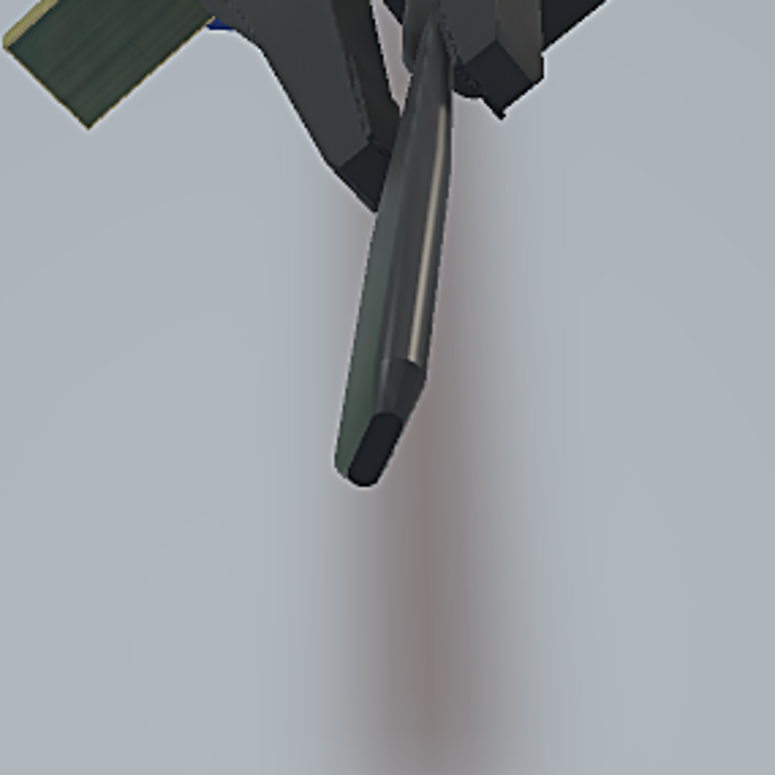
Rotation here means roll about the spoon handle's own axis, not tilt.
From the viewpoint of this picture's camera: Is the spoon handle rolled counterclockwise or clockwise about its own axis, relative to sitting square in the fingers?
counterclockwise
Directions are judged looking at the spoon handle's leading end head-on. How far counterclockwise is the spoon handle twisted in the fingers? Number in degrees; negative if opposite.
31
